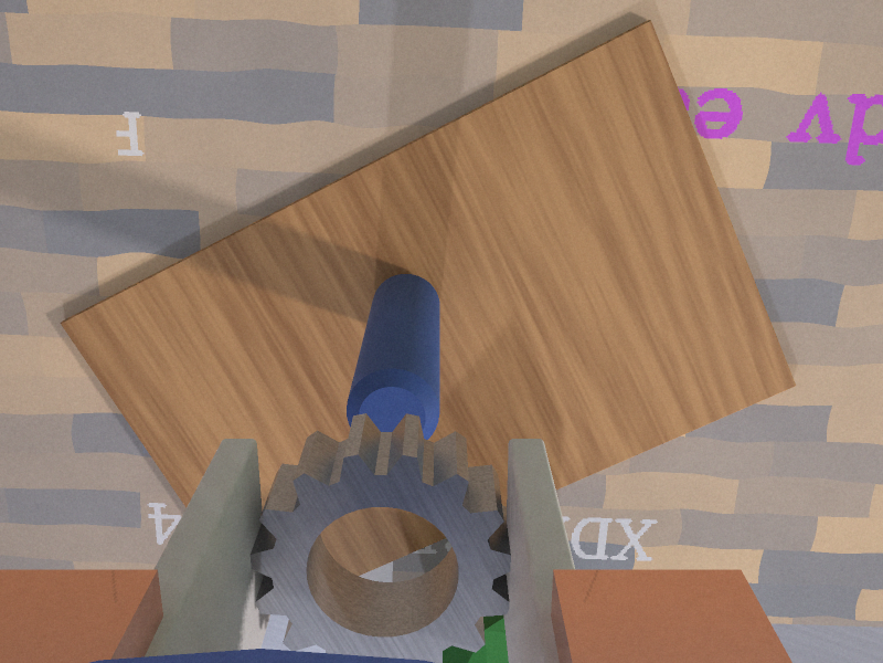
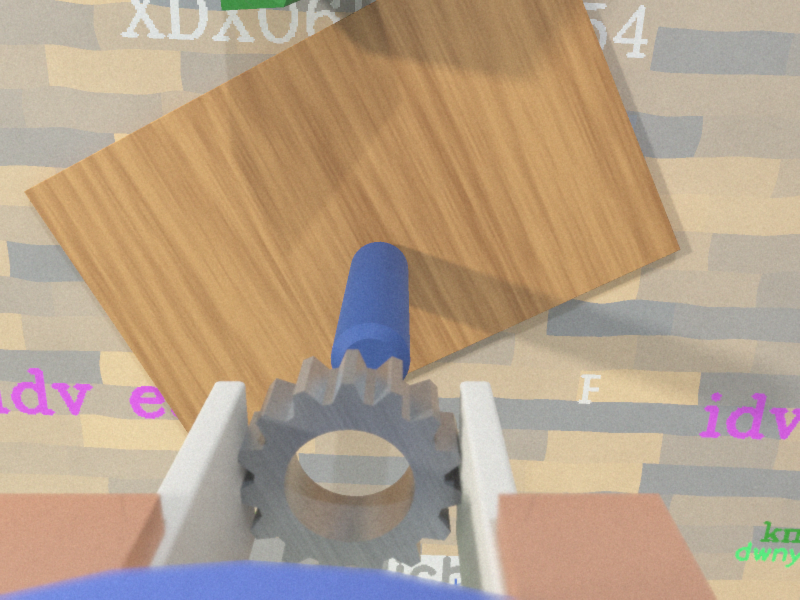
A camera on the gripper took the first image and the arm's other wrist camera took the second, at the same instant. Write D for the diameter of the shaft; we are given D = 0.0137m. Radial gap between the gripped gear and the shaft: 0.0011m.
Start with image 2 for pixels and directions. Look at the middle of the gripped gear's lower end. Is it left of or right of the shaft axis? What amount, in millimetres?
1 mm left
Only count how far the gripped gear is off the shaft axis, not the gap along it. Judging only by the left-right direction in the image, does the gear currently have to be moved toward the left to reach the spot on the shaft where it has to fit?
No
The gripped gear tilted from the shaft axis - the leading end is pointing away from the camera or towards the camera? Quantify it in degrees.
0°
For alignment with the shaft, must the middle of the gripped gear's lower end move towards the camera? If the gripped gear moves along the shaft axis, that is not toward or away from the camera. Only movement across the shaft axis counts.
No
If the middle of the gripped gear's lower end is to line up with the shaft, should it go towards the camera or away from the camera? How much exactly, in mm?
1 mm away
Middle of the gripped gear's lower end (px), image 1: [388, 523]
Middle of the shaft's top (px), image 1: [392, 417]
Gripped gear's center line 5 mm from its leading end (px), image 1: [385, 548]
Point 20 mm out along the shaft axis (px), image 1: [383, 486]
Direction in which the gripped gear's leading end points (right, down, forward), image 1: [0.00, -0.33, 0.94]
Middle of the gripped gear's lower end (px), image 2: [354, 445]
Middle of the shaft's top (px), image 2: [370, 364]
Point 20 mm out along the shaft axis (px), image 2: [364, 423]
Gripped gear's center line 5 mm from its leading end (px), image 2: [352, 465]
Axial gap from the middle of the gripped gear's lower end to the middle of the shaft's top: 27 mm
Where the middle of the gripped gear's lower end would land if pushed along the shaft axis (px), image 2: [364, 360]
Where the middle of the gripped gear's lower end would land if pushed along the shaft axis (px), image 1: [398, 422]
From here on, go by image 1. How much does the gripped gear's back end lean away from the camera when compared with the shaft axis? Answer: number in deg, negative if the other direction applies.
0
